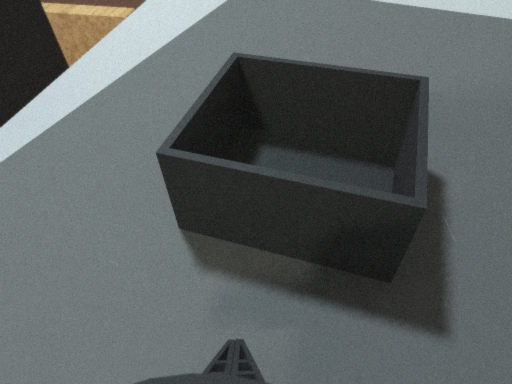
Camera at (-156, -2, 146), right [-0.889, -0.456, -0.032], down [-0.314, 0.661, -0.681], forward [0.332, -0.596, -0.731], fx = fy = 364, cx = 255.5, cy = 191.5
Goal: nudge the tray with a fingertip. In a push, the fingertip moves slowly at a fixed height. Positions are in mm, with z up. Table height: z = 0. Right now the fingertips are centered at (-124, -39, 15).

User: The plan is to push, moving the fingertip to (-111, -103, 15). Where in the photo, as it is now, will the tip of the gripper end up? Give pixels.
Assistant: (276, 209)

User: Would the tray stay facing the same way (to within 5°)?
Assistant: Yes.
